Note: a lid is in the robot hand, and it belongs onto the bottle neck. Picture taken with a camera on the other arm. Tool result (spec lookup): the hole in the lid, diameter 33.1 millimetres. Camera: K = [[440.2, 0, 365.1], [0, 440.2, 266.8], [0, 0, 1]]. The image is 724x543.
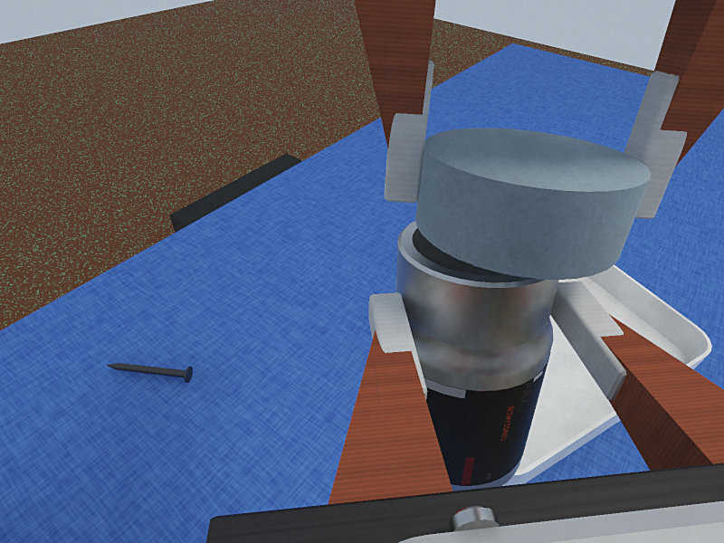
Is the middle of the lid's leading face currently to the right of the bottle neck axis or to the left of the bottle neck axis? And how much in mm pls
right, 6.0 mm
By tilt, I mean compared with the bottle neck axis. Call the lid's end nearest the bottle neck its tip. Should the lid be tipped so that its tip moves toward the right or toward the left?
Its tip should move toward the right.
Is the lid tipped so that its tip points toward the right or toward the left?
Its tip points toward the left.
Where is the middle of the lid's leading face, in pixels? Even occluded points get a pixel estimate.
(512, 228)
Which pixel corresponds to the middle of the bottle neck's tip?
(478, 241)
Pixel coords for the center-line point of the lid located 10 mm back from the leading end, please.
(524, 179)
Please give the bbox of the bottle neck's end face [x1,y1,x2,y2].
[401, 211, 560, 282]
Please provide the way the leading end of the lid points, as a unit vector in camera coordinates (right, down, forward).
[-0.05, 0.86, 0.51]
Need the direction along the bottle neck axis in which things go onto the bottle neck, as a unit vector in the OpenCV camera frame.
[0.00, 0.86, 0.50]
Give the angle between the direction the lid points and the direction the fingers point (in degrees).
0°
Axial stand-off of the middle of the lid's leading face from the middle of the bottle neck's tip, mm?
2.8 mm
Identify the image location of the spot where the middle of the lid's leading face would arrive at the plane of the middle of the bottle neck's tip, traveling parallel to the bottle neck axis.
(510, 241)
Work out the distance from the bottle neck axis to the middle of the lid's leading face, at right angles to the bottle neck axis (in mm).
6.3 mm
